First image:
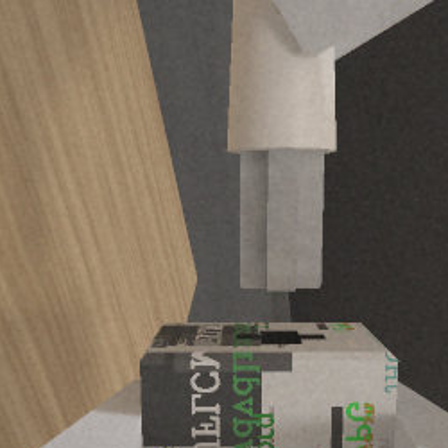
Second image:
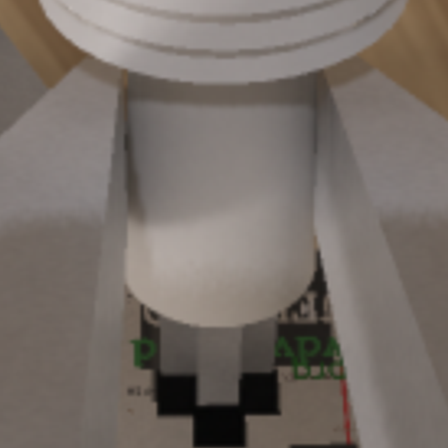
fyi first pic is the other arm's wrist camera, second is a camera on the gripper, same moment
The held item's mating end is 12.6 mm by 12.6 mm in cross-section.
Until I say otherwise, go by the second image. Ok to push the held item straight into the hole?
Yes. It's lined up and straight, so guide it straight in.

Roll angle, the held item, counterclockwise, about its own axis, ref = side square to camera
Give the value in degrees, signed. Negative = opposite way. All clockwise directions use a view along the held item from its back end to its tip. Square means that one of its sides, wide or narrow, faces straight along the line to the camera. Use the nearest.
+3

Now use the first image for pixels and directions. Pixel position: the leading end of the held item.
[279, 287]

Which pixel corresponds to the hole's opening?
[280, 336]

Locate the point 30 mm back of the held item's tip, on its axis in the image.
[282, 82]

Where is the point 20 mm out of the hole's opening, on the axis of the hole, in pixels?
[281, 207]

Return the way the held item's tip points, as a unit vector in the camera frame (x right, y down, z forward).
[0.00, 0.97, 0.26]

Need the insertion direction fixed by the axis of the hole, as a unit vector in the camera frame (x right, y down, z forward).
[0.00, 0.97, 0.26]

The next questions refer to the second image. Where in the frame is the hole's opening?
[218, 392]

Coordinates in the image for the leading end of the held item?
[216, 357]

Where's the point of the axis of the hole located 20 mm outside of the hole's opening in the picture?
[220, 302]

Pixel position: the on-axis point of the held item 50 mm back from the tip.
[222, 72]

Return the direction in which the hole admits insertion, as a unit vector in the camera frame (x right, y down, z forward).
[0.00, 0.61, 0.80]

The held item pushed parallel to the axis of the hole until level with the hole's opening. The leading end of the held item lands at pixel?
[215, 391]

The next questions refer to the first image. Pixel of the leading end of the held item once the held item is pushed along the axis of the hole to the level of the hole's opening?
[279, 337]
